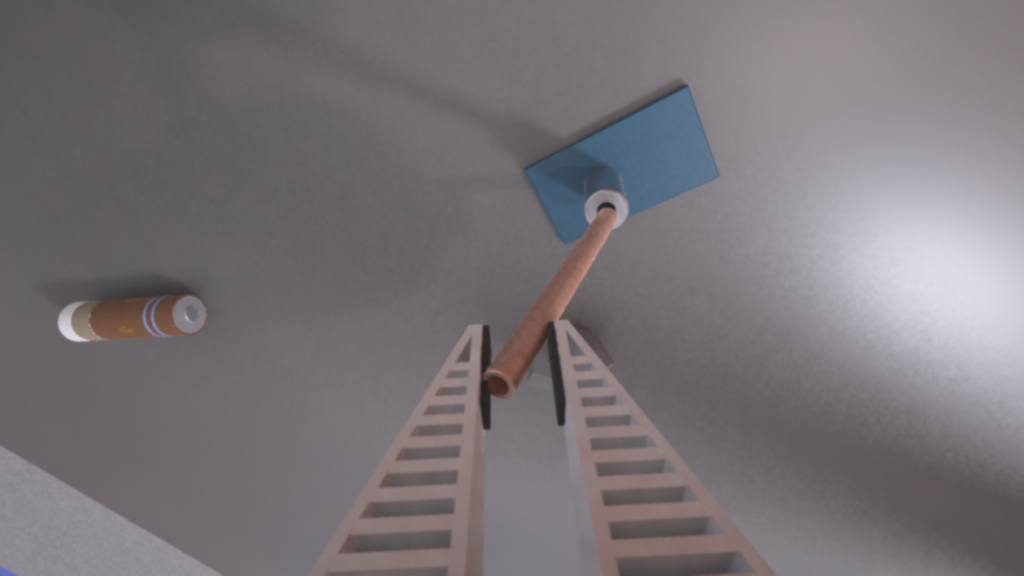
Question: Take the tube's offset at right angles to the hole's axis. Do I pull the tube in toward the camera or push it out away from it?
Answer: Push it out away from the camera, 1 mm.
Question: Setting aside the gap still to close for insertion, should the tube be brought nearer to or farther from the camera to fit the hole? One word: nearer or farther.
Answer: farther
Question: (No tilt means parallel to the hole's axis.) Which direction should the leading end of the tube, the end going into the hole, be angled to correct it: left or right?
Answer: left
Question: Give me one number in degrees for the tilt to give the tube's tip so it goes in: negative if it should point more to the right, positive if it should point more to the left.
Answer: +15°
